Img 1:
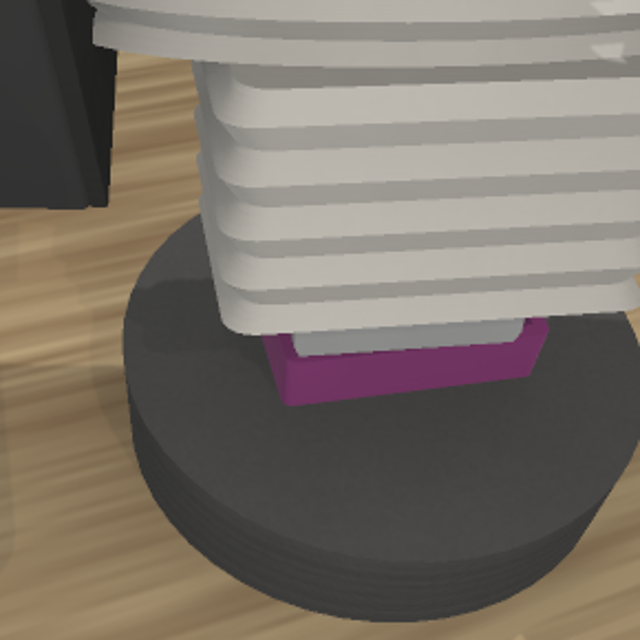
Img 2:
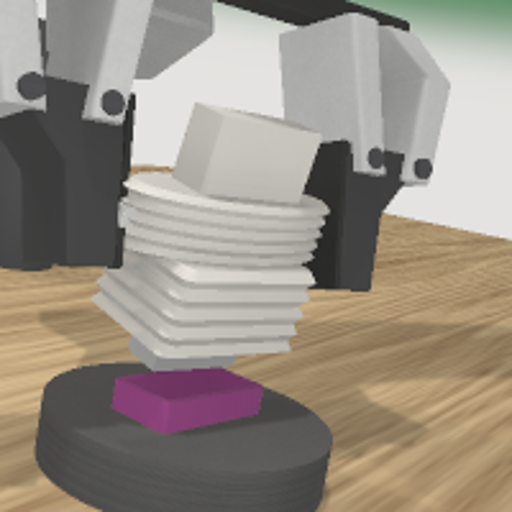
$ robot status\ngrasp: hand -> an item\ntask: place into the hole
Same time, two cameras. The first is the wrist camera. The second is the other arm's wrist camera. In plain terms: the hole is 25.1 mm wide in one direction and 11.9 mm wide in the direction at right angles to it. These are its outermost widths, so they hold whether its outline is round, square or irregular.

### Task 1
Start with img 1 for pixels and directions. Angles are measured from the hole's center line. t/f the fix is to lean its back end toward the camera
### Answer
true
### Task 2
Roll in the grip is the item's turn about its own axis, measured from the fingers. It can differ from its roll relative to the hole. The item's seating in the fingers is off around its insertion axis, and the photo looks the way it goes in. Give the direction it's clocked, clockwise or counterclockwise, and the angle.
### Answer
counterclockwise, 8°
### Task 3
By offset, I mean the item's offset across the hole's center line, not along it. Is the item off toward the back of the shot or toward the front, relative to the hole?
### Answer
Toward the front
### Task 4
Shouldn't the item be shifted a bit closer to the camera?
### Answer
No
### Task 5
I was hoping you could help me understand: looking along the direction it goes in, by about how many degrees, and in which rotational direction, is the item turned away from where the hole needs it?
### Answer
5° clockwise
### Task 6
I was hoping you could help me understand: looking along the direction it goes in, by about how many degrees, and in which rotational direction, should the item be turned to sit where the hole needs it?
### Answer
5° counterclockwise
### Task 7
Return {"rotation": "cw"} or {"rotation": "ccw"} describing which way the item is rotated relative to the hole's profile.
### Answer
{"rotation": "cw"}
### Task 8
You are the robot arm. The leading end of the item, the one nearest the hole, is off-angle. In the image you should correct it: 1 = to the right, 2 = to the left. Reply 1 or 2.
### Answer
2
